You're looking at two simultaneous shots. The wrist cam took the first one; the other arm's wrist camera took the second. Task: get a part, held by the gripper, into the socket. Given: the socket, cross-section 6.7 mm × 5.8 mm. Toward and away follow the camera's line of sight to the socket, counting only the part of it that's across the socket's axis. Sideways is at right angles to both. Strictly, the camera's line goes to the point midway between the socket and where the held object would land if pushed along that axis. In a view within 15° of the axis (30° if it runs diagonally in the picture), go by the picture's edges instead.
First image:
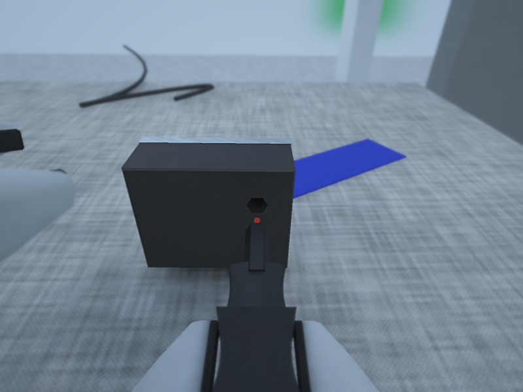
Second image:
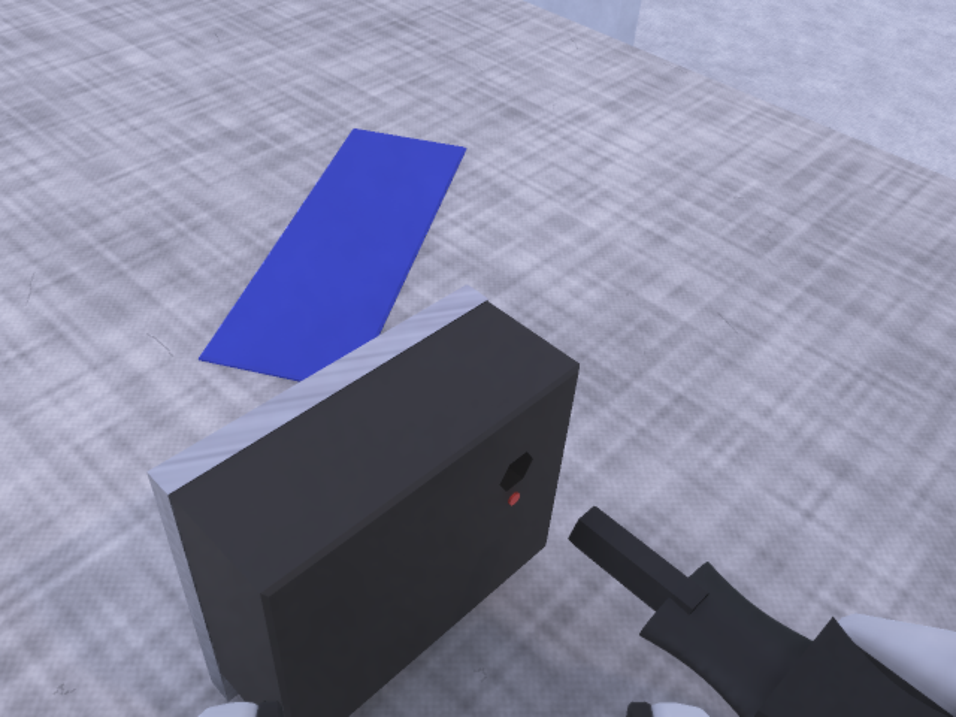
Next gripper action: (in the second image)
It's lined up and straight, so guide it straight in.
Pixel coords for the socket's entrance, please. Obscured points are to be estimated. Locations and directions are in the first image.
(257, 205)
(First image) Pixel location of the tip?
(256, 229)
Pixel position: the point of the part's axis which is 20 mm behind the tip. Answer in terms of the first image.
(256, 286)
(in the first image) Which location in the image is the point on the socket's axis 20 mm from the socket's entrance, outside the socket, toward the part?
(256, 250)
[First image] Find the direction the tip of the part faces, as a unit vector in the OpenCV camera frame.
[-0.01, -0.56, 0.83]
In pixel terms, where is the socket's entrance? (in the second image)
(516, 471)
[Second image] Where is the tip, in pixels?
(583, 524)
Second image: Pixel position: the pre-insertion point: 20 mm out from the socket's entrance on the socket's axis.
(634, 565)
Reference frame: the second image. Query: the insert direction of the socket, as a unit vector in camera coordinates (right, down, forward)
[-0.70, -0.52, 0.49]
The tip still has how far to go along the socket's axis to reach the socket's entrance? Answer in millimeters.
11.7 mm
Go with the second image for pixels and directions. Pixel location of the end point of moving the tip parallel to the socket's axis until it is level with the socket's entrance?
(516, 471)
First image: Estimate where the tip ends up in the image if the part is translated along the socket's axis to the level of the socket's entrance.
(257, 205)
